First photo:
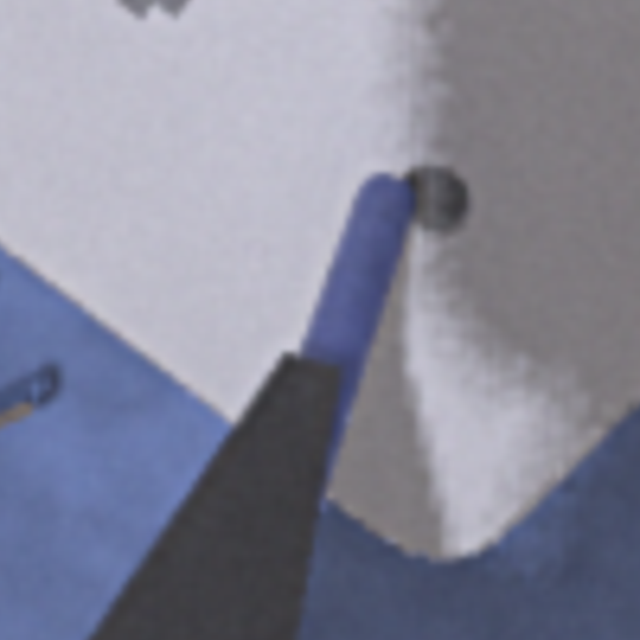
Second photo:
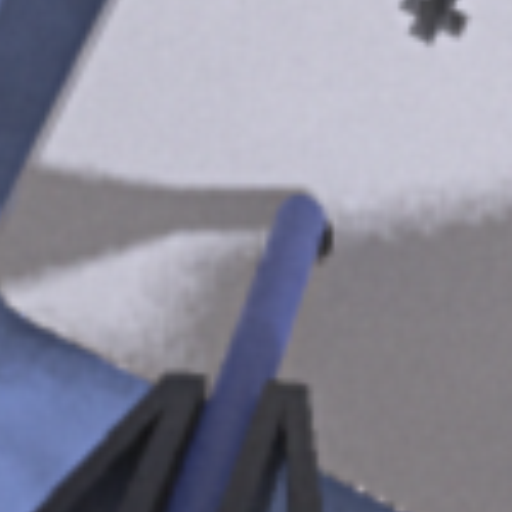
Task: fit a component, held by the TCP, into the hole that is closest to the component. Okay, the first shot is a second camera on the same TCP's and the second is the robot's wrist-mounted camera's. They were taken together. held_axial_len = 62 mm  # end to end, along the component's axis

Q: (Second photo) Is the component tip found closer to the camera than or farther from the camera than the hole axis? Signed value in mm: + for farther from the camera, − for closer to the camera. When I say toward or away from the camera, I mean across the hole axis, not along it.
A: -4
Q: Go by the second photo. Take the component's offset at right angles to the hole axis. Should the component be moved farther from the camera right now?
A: Yes
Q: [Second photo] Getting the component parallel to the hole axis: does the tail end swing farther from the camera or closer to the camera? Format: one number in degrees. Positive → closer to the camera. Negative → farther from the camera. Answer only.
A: 0
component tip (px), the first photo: (385, 201)
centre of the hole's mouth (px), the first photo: (431, 202)
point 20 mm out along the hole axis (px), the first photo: (394, 322)
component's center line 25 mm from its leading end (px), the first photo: (333, 354)
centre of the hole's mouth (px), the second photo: (304, 239)
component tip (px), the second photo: (302, 216)
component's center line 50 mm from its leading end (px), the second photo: (206, 494)
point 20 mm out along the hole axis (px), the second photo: (271, 335)
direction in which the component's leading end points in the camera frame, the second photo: [0.14, -0.33, 0.93]
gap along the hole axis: 2 mm
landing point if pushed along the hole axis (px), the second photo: (304, 208)
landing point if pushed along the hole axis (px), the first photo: (389, 191)
